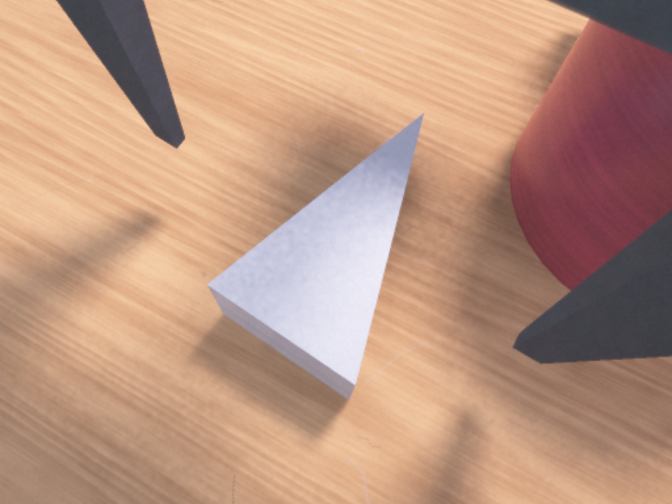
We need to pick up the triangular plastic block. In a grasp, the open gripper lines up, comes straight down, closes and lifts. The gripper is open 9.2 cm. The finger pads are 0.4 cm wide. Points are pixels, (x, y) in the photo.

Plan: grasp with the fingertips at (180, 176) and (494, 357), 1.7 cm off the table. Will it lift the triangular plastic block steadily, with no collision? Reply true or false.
true
